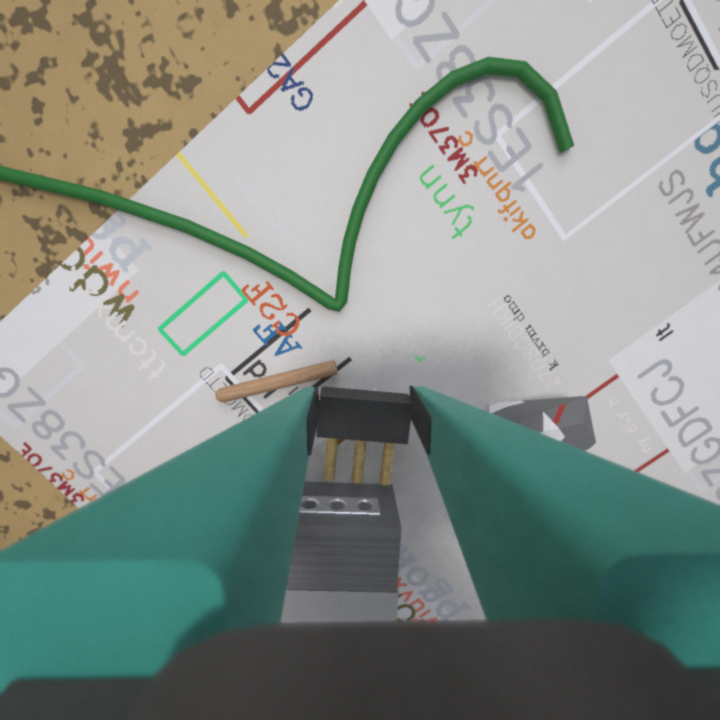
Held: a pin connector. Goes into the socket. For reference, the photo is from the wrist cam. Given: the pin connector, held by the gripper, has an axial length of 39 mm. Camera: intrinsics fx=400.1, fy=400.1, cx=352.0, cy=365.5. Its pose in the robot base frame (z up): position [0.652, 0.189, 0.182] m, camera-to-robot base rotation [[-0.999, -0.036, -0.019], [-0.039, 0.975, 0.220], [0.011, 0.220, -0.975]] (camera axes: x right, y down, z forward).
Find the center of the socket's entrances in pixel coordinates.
(337, 504)
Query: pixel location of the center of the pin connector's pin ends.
(356, 480)
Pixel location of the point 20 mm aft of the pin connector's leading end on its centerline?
(361, 437)
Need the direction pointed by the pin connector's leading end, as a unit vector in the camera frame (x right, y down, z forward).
[-0.09, 0.97, 0.22]
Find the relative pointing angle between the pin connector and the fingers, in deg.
89
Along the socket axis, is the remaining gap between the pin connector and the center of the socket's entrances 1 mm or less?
no
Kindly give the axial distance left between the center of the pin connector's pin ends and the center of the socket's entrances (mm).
10.6
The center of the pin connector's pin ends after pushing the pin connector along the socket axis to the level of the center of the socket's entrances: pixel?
(355, 502)
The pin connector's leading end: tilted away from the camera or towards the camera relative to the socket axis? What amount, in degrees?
0°
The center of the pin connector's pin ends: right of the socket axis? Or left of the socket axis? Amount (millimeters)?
8.1 mm right
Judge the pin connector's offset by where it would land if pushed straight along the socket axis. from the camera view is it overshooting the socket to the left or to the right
to the right
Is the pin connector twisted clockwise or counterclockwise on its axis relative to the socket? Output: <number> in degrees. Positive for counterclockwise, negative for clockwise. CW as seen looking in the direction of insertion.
0
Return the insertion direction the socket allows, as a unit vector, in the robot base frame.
[0.00, 1.00, 0.00]
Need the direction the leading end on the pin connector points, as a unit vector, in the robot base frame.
[0.05, 1.00, -0.01]
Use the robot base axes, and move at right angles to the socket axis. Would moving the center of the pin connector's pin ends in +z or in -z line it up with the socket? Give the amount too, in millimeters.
1.6 mm +z
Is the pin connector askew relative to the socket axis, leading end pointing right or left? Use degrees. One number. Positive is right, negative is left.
-3
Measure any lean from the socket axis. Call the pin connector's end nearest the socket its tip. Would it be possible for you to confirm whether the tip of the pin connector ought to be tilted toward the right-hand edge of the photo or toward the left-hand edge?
It ought to be tilted toward the right-hand edge.
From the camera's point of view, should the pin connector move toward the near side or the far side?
Toward the near side.
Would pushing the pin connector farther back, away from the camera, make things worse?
Yes
